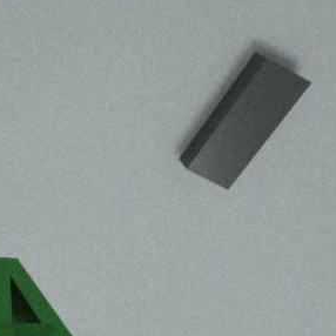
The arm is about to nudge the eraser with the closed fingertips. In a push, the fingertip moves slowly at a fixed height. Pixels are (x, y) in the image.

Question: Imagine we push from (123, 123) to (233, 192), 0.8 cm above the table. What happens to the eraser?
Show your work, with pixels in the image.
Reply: In the image, it goes mostly right.
The center of mass is at (241, 122).
The push's line passes below the center of mass.
Pushing right, below the center of mass, turns it counterclockwise.
Answer: It slides, and turns counterclockwise by about 45° (seen from above).
